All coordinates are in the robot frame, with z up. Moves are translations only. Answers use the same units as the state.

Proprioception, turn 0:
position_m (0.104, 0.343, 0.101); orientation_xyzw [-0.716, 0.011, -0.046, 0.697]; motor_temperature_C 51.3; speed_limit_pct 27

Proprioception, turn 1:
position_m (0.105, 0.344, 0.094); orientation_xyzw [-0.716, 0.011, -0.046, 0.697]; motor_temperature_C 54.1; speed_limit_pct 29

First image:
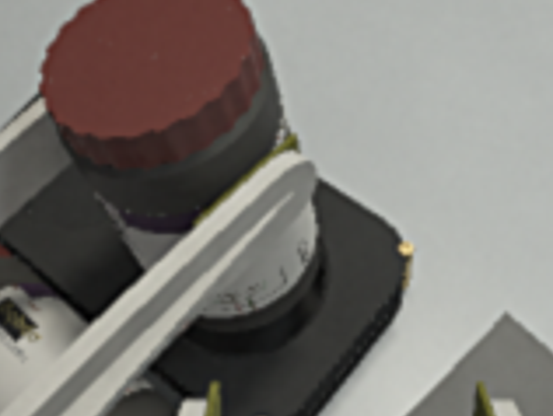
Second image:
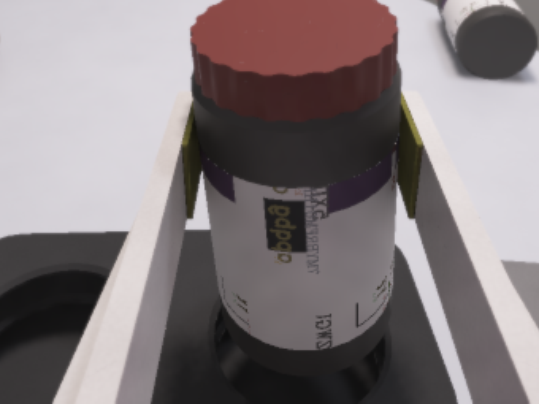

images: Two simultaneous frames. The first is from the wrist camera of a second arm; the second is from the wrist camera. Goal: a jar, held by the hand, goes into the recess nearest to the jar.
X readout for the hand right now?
0.105 m
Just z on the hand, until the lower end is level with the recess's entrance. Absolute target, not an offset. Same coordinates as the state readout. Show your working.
Now at (0.105, 0.344, 0.094)
Move by (0.000, 0.000, -0.014)
x: 0.105 + 0.000 = 0.105
y: 0.344 + 0.000 = 0.344
z: 0.094 - 0.014 = 0.080
Answer: (0.105, 0.344, 0.080)
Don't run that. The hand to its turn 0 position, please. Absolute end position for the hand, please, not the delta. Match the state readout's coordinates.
(0.104, 0.343, 0.101)
